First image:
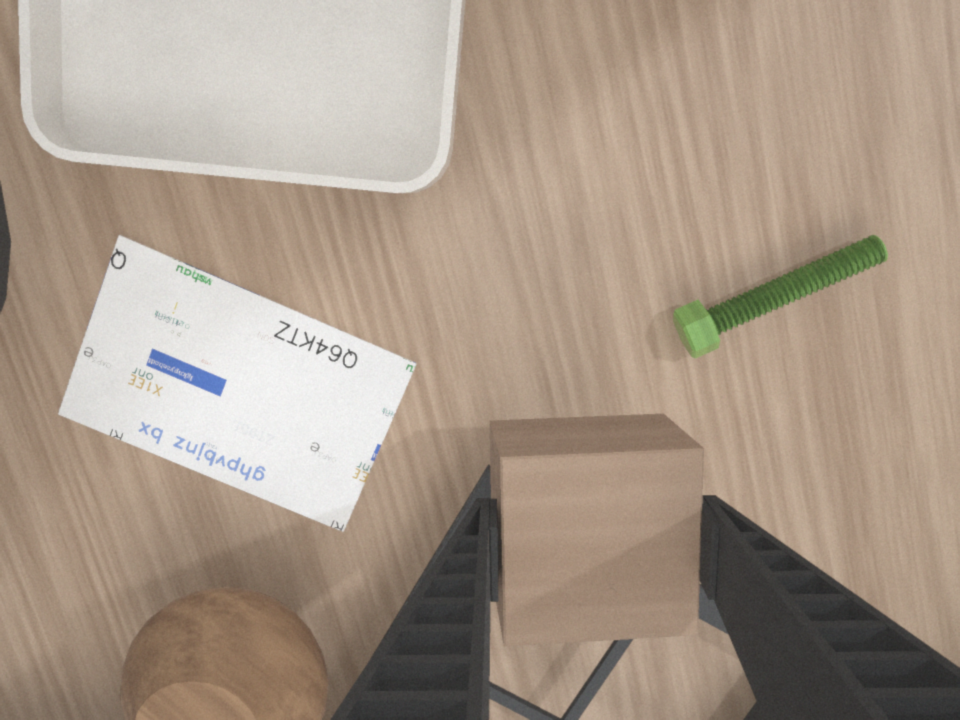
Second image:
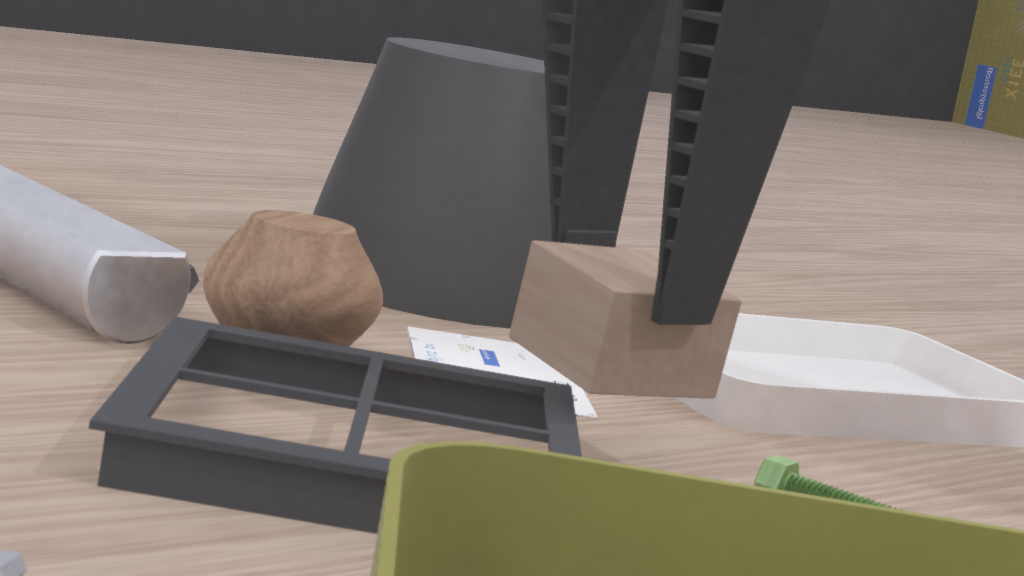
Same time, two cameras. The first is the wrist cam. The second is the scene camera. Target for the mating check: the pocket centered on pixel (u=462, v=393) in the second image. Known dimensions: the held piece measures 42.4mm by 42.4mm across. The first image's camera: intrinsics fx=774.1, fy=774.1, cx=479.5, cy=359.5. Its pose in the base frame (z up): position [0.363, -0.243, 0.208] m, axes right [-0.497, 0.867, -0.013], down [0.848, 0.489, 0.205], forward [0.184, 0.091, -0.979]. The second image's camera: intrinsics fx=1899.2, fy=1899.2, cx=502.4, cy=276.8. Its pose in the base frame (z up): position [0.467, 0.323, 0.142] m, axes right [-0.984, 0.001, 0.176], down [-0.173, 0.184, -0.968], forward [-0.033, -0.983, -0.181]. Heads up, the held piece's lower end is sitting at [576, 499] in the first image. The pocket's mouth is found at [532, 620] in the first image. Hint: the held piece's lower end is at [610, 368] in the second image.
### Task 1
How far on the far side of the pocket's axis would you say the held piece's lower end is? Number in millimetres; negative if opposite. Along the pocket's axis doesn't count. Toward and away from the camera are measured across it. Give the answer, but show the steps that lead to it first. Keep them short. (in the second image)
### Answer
The second image: leading end at [610, 368], pocket at [462, 393]
The first image: leading end at [576, 499], pocket at [532, 620]
Let g be the gap along the axis, d the offset away from the second image's camera, and s the offset to the right in the second image
s ≈ 38.4 mm
In the second image it looks 14.1 mm out along the axis: 0.97 g + 0.24 d - 0.01 s = 14.1
In the first image it looks 13.8 mm across the axis (right is positive): -0.77 d + 0.63 s = 13.8
Solving: g = 11.6 mm, d = 13.5 mm
=> 13.5

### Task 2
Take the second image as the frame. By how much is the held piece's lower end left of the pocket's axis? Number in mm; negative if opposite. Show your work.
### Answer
Leading end at [610, 368], pocket at [462, 393]
Gap along the axis ≈ 11.5 mm
Pushed straight in, it lands at [602, 407]
Its miss has a component of 140.4 px right
Scale that way ≈ 3.65 px/mm
Offset = 140.4 / 3.65 = 38.5 mm
=> -38.5

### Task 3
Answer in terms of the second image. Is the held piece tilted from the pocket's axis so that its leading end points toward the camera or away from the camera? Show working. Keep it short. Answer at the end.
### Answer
Leading end at [610, 368]
20 mm back along its center line: [628, 300]
If it were straight, that would be at [624, 298]
The difference has a component of 0.8 px toward the camera
At about 0.67 px/mm, that's 0.8 / 0.67 = 1.2 mm
Its rear end leans asin(1.2 / 20) = 3° that way, so its leading end points away from the camera
=> Away

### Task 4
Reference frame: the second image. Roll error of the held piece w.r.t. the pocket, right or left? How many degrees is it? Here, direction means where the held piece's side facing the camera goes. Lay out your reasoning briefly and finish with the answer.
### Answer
Across its leading end, its midline runs from [548, 365] to [670, 371]
Matched to the pocket, that would run from [537, 351] to [683, 384]
So it's rolled about 31° right
=> Right, 31°

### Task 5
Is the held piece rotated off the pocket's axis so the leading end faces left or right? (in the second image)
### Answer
Left
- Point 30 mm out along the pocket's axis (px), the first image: [539, 689]
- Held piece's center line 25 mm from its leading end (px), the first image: [598, 542]
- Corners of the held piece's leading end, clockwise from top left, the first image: [491, 421], [661, 414], [657, 573], [494, 581]
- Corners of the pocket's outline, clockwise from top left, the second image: [383, 359], [545, 387], [549, 430], [372, 400]
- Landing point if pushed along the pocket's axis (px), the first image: [571, 482]

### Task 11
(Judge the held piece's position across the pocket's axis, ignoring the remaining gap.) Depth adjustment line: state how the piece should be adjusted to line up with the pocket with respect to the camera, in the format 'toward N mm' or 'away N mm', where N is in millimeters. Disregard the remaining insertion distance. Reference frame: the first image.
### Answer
away 37.3 mm

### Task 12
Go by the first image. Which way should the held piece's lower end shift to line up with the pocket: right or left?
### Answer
Left
